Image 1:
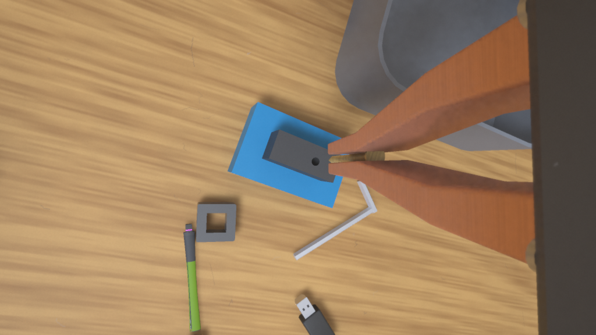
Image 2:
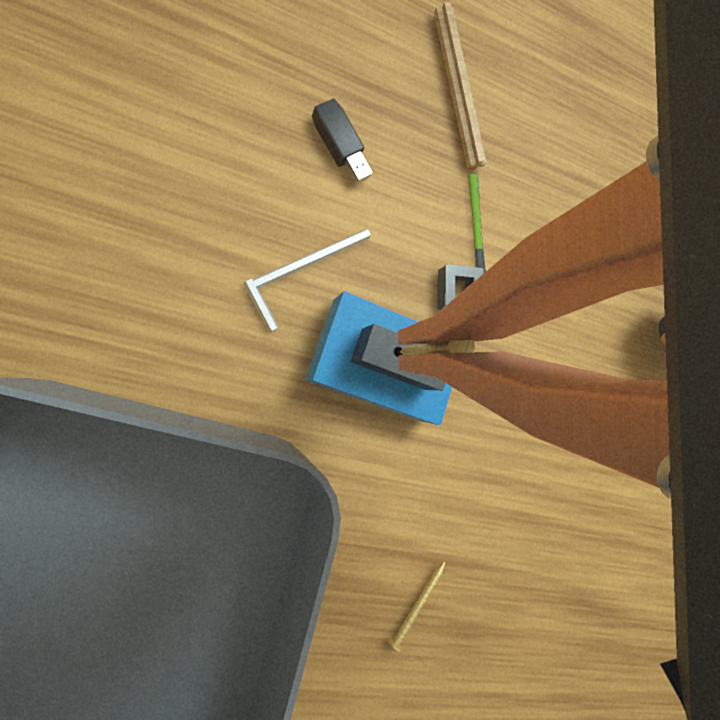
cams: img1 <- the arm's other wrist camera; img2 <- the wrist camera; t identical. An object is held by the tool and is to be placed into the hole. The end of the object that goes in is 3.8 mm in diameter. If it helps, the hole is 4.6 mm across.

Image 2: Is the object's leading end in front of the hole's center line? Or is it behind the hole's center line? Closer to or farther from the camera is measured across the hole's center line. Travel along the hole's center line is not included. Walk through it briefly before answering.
Image 2: tip at [401, 351], hole at [398, 351]
Image 1: tip at [329, 160], hole at [315, 161]
Let g be the gap along the axis, d the offset away from image 2's camera, and s the offset downward in image 2
s ≈ 0.2 mm
In image 2 it looks 1.0 mm out along the axis: 0.37 g + 0.93 d = 1.0
In image 1 it looks 7.0 mm out along the axis: 0.36 g - 0.92 d - 0.16 s = 7.0
Solving: g = 11.0 mm, d = -3.3 mm
=> In front
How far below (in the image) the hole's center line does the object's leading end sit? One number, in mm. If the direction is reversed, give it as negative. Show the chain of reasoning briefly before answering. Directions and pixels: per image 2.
Tip at [401, 351], hole at [398, 351]
Gap along the axis ≈ 11.0 mm
Pushed straight in, it lands at [391, 353]
Its miss has a component of 0.5 px toward the bottom of the picture
Scale that way ≈ 2.38 px/mm
Offset = 0.5 / 2.38 = 0.2 mm
=> 0.2
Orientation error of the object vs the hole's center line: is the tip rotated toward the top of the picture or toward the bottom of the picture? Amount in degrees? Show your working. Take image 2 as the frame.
Tip at [401, 351]
30 mm back along its center line: [436, 348]
If it were straight, that would be at [435, 345]
The difference has a component of 3.1 px toward the bottom of the picture
At about 3.05 px/mm, that's 3.1 / 3.05 = 1.0 mm
Its back end leans asin(1.0 / 30) = 2° that way, so its tip points toward the top of the picture
=> Up, 2 degrees
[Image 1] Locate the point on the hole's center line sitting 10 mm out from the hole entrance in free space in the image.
[322, 161]
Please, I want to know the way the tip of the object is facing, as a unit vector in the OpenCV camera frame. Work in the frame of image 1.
[-0.30, 0.02, 0.95]
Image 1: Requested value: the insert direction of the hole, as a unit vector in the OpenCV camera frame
[-0.31, -0.02, 0.95]
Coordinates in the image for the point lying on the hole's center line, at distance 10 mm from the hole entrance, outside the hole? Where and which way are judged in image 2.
[407, 350]
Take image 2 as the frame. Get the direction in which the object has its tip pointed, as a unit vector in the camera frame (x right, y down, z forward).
[-0.30, 0.02, 0.95]
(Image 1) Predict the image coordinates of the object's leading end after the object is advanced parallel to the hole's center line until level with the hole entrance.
[321, 160]
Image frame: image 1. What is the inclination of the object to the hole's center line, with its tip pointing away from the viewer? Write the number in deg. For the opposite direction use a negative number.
1
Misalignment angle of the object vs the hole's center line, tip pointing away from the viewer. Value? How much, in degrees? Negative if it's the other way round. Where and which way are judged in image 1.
1
